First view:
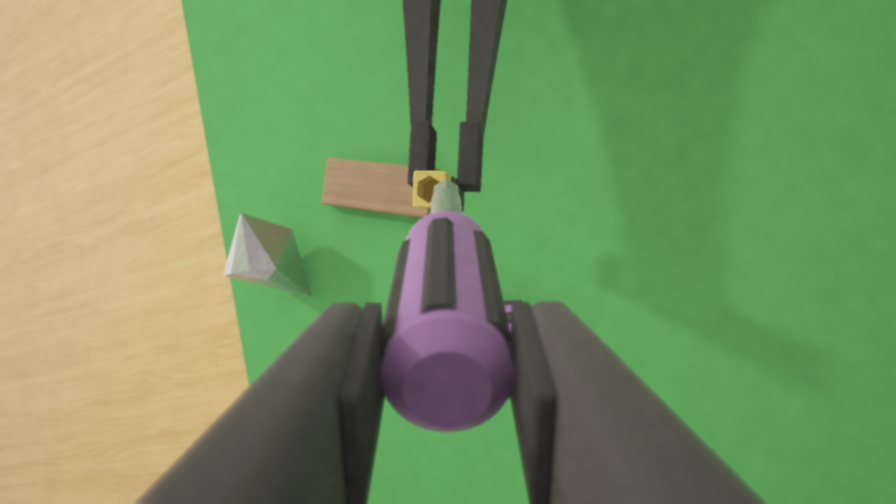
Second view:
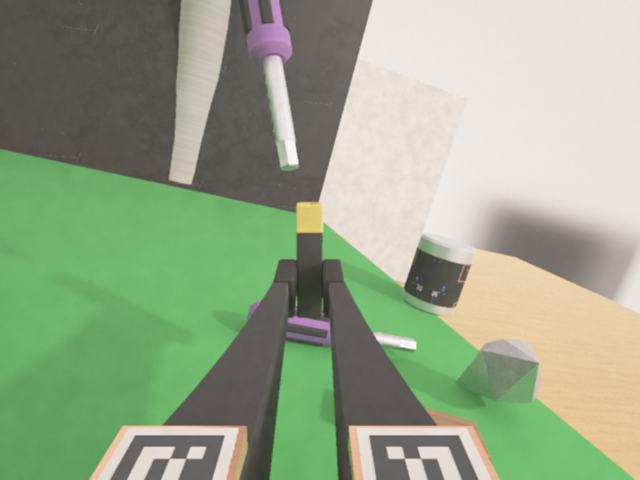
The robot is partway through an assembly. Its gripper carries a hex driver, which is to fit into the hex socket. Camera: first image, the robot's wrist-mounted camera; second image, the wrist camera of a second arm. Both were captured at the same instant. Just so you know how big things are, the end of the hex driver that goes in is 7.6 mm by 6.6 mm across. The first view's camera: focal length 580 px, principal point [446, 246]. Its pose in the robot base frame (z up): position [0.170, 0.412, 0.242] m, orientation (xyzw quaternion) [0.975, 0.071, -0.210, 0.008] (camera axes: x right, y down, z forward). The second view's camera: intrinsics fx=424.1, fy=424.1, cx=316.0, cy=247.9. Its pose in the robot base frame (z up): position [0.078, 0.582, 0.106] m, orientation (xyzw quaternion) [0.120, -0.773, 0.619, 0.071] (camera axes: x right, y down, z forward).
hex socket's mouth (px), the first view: [429, 189]
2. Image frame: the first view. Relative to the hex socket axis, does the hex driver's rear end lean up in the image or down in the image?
down
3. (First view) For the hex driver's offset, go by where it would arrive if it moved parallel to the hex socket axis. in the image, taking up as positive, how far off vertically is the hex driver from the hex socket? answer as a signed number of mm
-2 mm
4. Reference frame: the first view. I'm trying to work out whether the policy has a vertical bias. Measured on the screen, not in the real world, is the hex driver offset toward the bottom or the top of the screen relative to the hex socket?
Bottom
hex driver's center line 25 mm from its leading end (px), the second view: [279, 106]
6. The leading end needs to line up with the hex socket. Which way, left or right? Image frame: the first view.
left
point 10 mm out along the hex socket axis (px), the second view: [309, 177]
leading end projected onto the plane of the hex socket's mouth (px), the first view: [453, 194]
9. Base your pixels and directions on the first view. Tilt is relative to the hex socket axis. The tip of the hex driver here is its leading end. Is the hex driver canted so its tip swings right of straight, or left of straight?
Left
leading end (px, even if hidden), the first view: [446, 192]
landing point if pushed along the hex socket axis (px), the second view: [290, 203]
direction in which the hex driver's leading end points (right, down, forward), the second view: [0.17, 0.98, -0.11]
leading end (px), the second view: [290, 168]
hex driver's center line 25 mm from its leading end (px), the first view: [446, 219]
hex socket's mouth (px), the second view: [309, 203]
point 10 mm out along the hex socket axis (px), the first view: [422, 187]
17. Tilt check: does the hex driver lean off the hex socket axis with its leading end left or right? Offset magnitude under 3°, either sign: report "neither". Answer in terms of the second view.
right
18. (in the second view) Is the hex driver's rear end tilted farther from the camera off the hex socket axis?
yes
